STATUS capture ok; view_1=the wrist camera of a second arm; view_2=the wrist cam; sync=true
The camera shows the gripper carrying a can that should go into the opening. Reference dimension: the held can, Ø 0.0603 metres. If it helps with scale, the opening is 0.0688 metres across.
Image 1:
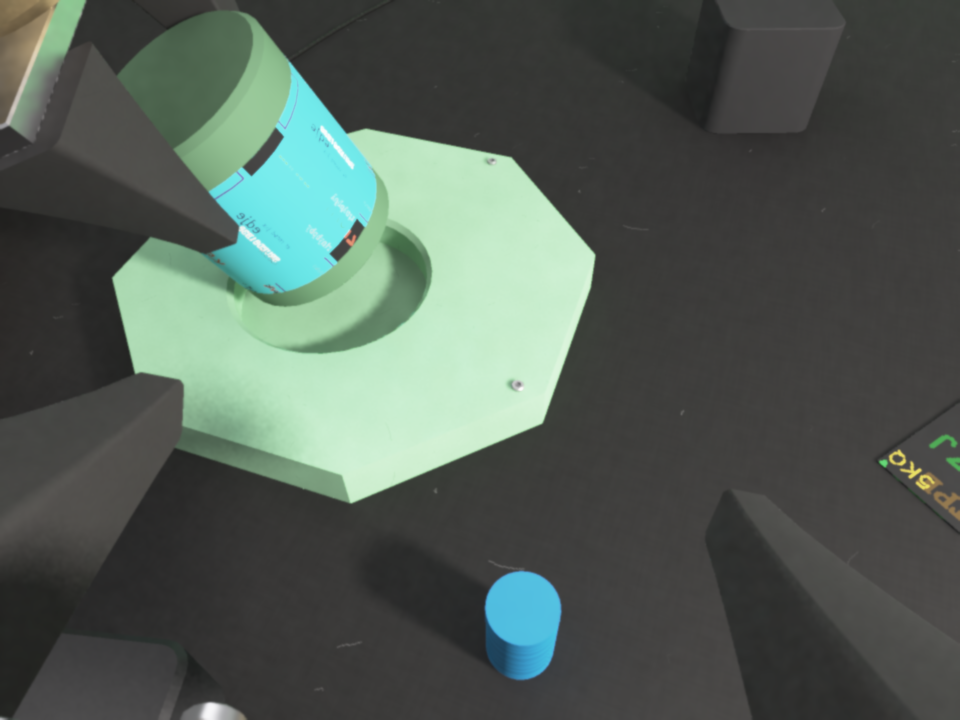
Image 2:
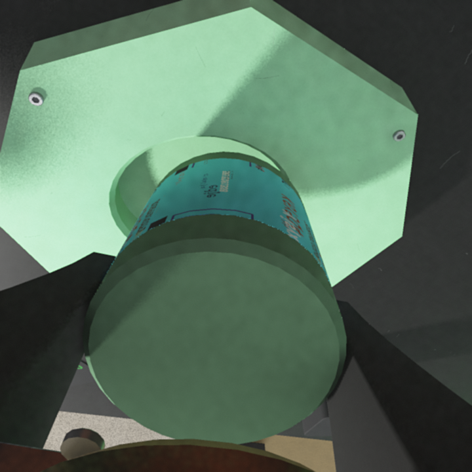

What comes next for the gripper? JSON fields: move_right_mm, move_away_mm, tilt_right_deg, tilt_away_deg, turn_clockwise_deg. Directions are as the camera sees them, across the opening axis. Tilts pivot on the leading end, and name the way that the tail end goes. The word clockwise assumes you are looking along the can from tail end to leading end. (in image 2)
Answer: {"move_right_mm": -8.6, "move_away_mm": 2.0, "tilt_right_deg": 5, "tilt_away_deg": 25, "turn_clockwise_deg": 0}
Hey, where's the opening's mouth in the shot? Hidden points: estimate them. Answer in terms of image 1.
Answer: (330, 275)
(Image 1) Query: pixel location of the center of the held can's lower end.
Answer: (316, 235)
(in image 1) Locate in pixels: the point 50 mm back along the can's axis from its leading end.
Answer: (219, 137)
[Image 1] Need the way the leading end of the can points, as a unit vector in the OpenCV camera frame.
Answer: [0.39, 0.44, 0.81]
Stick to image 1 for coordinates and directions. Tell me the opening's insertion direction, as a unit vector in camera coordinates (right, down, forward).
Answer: [0.01, 0.63, 0.77]
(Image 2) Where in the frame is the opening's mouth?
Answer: (203, 210)
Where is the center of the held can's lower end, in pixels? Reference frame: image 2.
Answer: (226, 228)
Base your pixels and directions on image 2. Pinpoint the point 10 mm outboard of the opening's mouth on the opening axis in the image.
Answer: (203, 229)
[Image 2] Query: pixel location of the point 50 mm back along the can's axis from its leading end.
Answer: (218, 307)
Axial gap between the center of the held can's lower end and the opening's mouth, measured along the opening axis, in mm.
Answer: 12 mm
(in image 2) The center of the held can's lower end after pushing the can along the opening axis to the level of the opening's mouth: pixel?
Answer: (224, 205)
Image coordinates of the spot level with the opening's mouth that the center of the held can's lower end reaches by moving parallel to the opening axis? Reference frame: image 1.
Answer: (322, 260)
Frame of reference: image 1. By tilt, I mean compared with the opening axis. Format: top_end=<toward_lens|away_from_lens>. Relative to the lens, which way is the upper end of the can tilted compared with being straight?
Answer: top_end=toward_lens
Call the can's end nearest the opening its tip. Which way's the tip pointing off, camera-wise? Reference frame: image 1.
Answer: Away from the camera.
